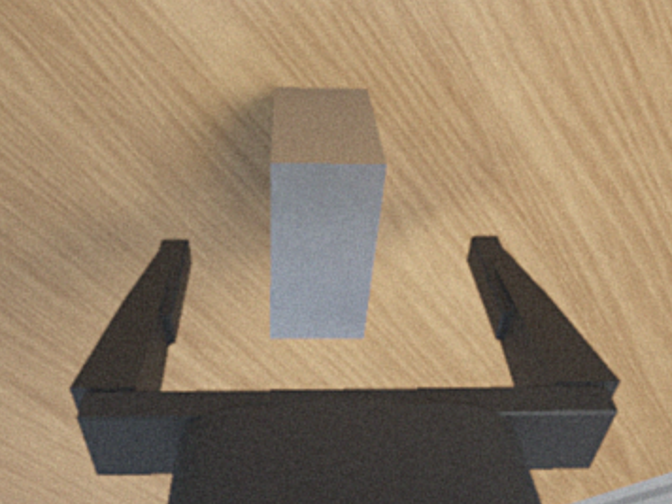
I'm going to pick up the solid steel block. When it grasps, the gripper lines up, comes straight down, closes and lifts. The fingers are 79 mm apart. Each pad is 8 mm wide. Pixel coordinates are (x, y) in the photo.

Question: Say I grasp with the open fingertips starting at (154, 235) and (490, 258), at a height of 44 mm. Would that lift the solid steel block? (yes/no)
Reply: no
